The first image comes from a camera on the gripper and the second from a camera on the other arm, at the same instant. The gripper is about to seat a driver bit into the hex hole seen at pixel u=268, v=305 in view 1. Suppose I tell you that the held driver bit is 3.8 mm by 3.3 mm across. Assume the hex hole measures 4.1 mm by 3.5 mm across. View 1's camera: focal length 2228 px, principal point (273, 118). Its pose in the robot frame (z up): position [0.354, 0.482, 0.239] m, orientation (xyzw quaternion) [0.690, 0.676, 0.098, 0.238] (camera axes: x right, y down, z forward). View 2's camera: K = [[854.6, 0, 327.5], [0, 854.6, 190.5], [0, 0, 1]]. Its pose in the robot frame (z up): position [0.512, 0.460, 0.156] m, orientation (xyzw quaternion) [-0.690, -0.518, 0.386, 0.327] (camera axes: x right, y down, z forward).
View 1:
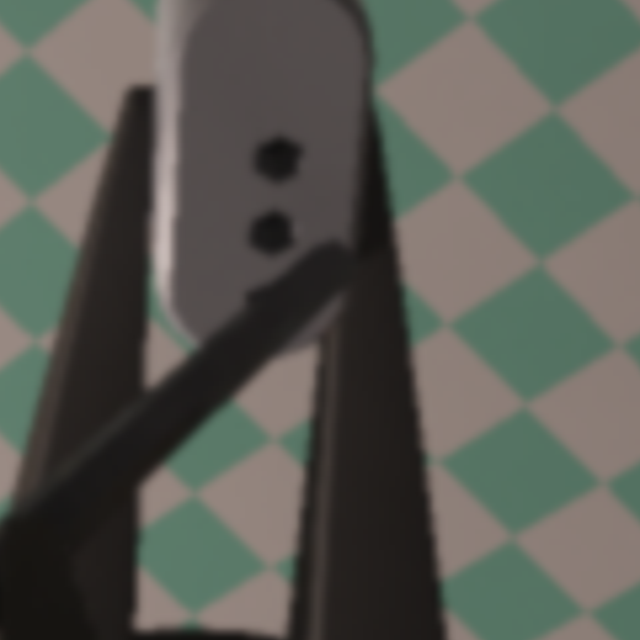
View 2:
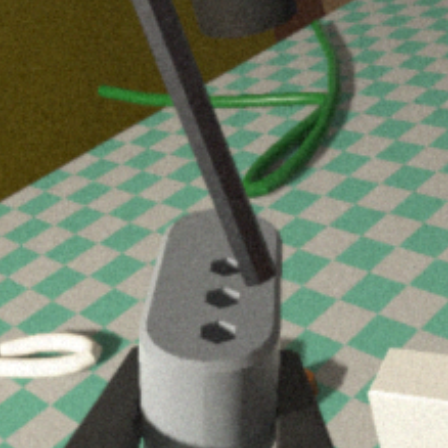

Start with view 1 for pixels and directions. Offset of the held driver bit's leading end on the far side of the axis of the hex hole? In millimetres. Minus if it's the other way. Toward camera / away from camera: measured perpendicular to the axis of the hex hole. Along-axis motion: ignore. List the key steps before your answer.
View 1: tip at (334, 262), hex hole at (268, 305)
View 2: tip at (262, 279), hex hole at (217, 332)
Let g be the gap along the axis, d the offset away from view 1's camera, and s the offset to the right in view 1
s ≈ 5.3 mm
In view 1 it looks -2.3 mm out along the axis: 0.53 g + 0.85 d - 0.03 s = -2.3
In view 2 it looks 5.5 mm out along the axis: 0.8 g - 0.59 d + 0.09 s = 5.5
Solving: g = 3.0 mm, d = -4.4 mm
=> -4.4
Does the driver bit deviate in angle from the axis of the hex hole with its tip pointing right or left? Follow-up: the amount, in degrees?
right, 19°
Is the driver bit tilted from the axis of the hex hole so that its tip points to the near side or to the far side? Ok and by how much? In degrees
far side, 19°
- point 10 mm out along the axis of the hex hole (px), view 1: (279, 379)
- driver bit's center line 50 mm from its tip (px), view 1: (65, 509)
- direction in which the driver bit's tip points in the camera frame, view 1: [0.30, -0.19, 0.94]
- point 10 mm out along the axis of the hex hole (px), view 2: (218, 247)
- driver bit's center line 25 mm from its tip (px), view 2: (173, 55)
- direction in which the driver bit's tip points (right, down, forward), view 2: [0.33, 0.91, 0.23]
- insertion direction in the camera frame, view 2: [-0.07, 0.89, 0.46]
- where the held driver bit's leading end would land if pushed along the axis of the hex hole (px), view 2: (261, 302)
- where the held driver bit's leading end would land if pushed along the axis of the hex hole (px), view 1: (330, 241)
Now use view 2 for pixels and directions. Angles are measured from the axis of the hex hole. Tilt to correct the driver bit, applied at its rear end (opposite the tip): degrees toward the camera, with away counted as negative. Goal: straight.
15°
